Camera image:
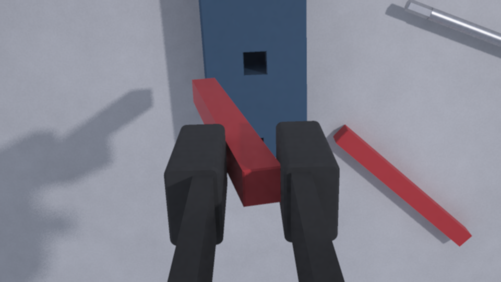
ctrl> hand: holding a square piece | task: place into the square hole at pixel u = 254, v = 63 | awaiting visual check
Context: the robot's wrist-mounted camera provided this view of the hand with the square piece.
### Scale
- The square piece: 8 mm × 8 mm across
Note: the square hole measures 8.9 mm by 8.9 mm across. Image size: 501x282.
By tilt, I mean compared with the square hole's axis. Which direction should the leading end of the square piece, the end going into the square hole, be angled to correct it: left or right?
right
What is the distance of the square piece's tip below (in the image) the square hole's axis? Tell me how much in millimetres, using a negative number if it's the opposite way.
+6
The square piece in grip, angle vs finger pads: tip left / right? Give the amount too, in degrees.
12 degrees left
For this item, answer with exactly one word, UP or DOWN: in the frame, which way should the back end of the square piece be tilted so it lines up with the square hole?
DOWN
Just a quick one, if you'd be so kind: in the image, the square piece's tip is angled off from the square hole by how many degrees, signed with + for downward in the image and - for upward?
+2°
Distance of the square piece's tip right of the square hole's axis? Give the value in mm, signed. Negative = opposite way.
-18
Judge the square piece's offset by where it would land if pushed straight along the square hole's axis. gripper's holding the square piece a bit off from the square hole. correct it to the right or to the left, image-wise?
to the right
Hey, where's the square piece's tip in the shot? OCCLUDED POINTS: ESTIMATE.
[203, 89]
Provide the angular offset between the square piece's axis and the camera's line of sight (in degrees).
15
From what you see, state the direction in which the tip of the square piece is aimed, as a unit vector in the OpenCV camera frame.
[-0.22, -0.32, 0.92]
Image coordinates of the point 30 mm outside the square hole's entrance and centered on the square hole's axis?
[256, 83]
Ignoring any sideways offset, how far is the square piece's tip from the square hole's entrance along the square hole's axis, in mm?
Can't tell exactly from nearly end-on: probably 2 to 23 mm. A look from the side would settle it.
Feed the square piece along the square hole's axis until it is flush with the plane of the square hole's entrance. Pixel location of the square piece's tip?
[207, 77]
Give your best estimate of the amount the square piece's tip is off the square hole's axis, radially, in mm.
19
